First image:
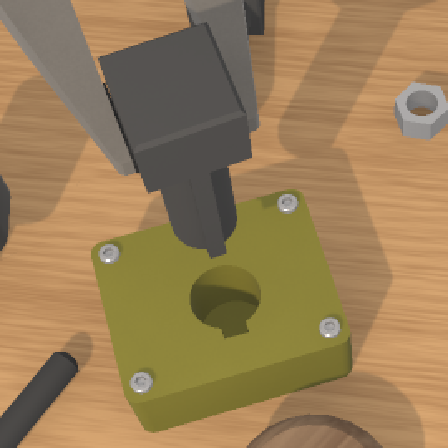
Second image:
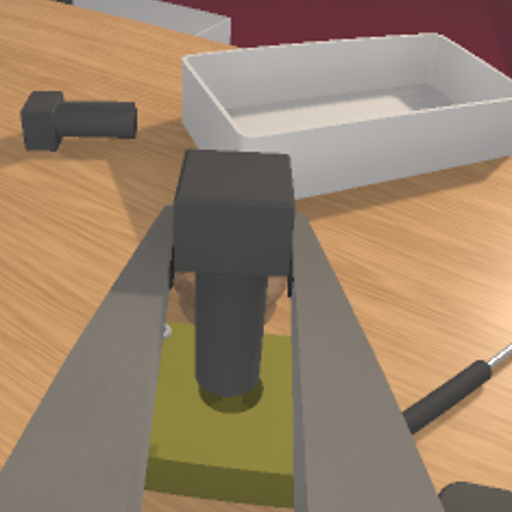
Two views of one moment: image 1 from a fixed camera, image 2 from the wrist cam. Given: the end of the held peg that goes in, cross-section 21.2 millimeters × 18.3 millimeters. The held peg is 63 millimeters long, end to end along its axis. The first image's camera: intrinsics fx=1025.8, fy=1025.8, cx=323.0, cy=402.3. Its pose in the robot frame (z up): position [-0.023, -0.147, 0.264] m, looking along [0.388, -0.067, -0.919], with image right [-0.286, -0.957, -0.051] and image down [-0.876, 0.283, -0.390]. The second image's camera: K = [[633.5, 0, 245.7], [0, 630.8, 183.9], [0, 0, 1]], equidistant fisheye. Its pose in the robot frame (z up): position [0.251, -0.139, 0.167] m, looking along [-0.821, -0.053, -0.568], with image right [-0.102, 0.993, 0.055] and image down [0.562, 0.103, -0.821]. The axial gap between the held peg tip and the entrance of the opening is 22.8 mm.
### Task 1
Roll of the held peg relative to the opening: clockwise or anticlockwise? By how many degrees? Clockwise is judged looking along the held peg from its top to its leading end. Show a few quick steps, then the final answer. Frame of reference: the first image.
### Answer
Across its leading end, its midline runs from (172, 229) to (234, 208)
Matched to the opening, that would run from (172, 227) to (235, 210)
So it's rolled about 5° anticlockwise
Final answer: 5 degrees anticlockwise
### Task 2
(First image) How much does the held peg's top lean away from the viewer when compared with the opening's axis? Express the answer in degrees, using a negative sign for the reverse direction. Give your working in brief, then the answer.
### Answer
Leading end at (204, 218)
50 mm back along its center line: (179, 117)
If it were straight, that would be at (169, 98)
The difference has a component of 19.7 px toward the viewer
At about 3.48 px/mm, that's 19.7 / 3.48 = 5.7 mm
Its top leans asin(5.7 / 50) = 7° that way, so its leading end points away from the viewer
Final answer: -7
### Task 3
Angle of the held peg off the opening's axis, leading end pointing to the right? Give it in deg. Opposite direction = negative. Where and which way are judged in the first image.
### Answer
-1
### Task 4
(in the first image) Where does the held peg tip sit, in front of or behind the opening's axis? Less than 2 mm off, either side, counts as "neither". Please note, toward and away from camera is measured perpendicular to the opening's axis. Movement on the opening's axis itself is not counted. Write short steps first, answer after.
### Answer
The first image: leading end at (204, 218), opening at (225, 296)
The second image: leading end at (227, 373), opening at (230, 387)
Let g be the gap along the axis, d the offset away from the first image's camera, and s the offset to the right in the first image
s ≈ 0.3 mm
In the first image it looks 22.0 mm out along the axis: 0.5 g + 0.87 d = 22.0
In the second image it looks 4.0 mm out along the axis: 0.6 g - 0.8 d + 0.06 s = 4.0
Solving: g = 22.8 mm, d = 12.2 mm
Final answer: Behind
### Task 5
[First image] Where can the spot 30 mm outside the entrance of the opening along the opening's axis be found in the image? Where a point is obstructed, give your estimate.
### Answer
(209, 241)
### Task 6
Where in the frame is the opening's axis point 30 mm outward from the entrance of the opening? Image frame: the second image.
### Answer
(234, 325)
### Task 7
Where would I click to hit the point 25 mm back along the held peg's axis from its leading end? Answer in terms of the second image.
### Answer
(230, 305)
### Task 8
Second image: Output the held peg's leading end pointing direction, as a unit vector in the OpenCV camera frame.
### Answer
[-0.05, 0.88, 0.47]
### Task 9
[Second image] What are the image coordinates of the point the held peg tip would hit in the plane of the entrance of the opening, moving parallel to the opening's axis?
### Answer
(224, 417)
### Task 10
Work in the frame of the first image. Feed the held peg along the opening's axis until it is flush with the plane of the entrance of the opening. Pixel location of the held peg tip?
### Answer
(216, 261)
